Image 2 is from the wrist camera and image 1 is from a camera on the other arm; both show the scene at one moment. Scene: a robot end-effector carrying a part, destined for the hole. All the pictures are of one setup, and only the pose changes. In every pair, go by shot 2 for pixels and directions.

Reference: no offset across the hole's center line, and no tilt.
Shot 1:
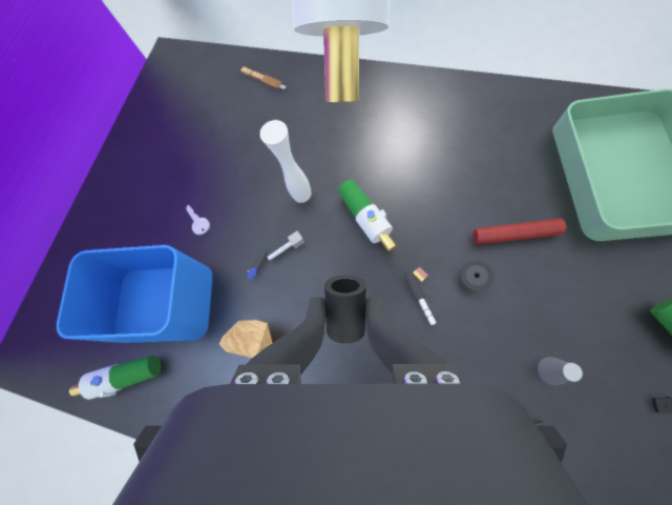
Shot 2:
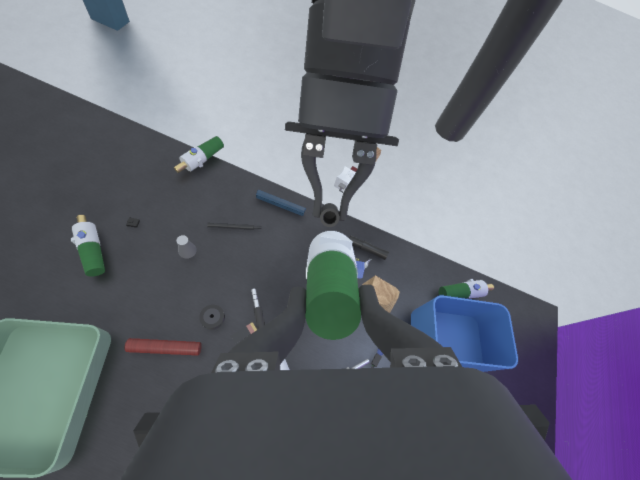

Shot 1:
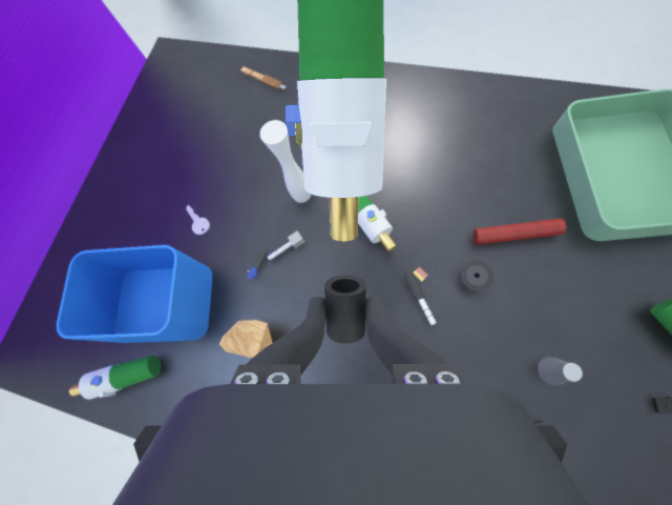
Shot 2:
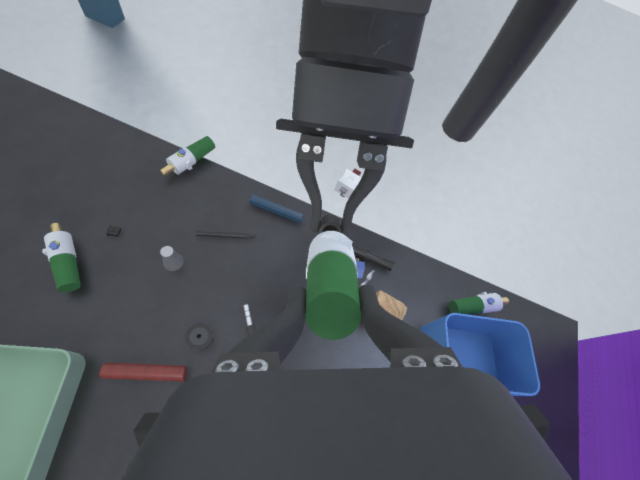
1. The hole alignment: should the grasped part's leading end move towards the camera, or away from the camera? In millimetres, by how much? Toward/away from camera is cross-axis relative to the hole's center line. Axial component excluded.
0.1 mm towards

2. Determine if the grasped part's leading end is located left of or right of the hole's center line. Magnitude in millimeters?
0.0 mm

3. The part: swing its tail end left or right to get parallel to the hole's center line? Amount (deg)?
0.0°

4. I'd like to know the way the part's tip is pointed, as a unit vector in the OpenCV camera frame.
[0.02, -0.34, 0.94]

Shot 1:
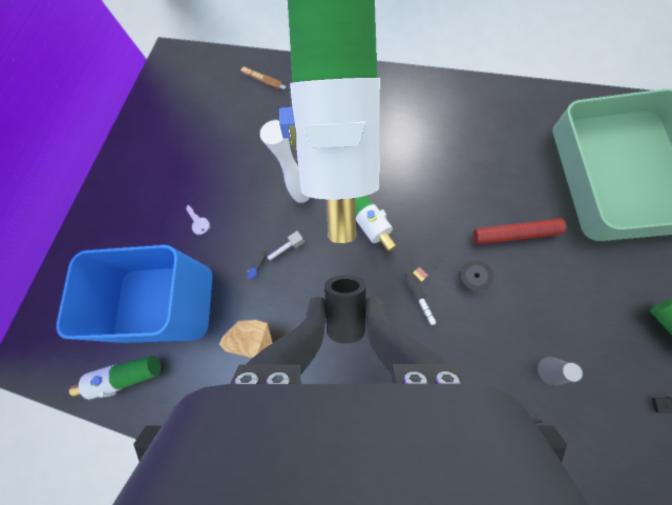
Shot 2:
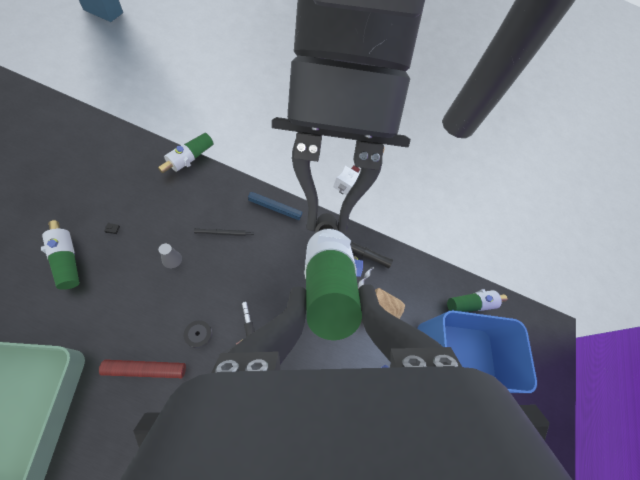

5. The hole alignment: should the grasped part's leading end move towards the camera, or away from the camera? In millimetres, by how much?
1.2 mm away

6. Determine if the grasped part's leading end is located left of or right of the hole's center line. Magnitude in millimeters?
0.9 mm right

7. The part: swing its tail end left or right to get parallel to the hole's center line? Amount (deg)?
1.5° left

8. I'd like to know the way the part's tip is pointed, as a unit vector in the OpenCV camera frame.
[-0.01, -0.36, 0.93]
